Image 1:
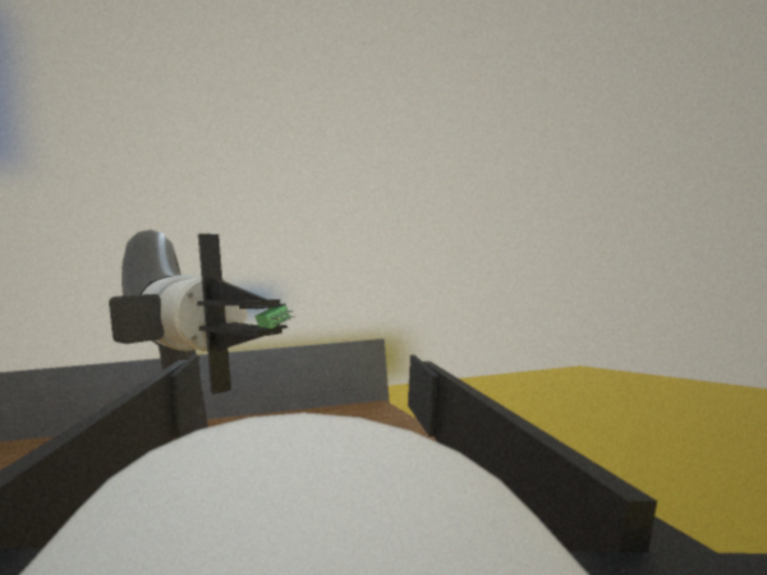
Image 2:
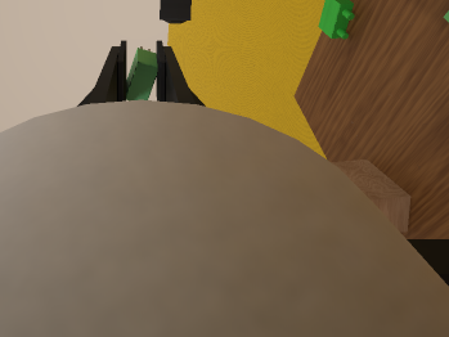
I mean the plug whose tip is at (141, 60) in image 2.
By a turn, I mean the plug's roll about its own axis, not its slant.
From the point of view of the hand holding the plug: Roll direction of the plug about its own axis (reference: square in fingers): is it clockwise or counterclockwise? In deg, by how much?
18° clockwise
